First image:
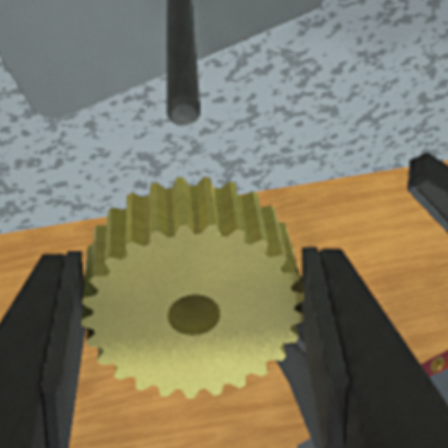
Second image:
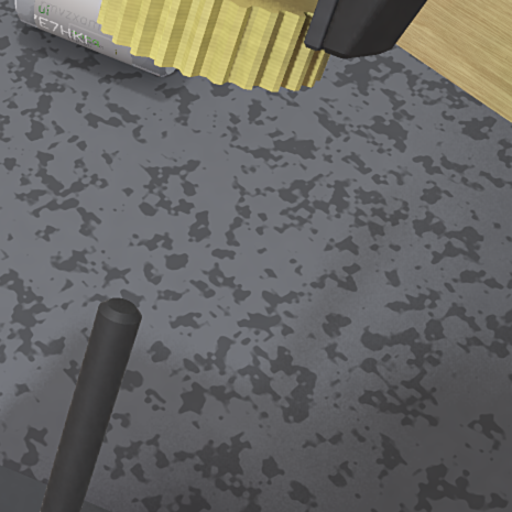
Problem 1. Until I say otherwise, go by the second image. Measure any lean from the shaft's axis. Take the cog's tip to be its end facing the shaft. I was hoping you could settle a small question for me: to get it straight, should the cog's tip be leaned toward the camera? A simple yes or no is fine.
Yes
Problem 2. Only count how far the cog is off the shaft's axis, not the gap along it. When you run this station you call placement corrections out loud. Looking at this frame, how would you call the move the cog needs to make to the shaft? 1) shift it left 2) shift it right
1
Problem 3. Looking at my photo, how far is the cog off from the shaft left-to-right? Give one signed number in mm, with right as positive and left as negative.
+1.0 mm
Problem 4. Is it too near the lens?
No
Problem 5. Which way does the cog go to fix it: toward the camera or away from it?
Toward the camera, 1.5 mm.
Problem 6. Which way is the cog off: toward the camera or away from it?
Away from the camera, 1.5 mm.
